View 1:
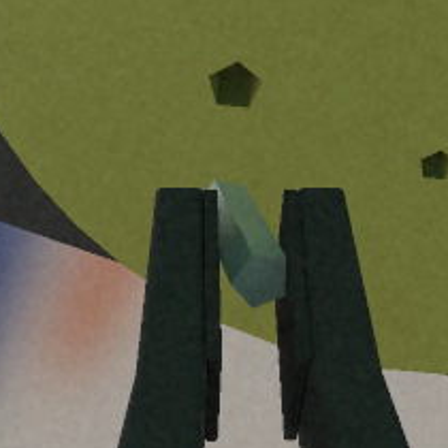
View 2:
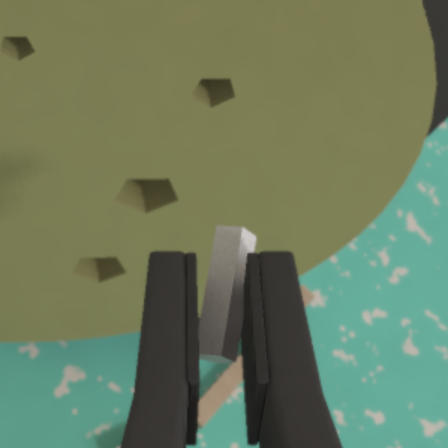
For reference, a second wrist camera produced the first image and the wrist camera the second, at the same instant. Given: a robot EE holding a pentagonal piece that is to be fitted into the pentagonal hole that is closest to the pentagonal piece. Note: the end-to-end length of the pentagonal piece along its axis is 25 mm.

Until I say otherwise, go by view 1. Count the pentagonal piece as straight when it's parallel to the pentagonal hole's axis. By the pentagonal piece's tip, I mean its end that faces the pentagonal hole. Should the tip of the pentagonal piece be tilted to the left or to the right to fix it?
The tip should be tilted to the right.
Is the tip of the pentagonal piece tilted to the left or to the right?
The tip is tilted to the left.
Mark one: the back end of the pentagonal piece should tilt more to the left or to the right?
left
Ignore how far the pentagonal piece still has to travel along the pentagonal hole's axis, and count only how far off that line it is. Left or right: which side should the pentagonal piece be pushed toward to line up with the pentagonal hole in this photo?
right
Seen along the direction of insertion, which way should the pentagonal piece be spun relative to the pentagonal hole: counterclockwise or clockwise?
It should be spun clockwise.
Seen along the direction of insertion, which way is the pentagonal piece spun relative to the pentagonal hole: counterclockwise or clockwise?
It's spun counterclockwise.
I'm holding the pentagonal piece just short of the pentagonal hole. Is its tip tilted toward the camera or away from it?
Away from the camera.
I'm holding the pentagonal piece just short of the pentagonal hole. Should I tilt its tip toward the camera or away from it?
Toward the camera.
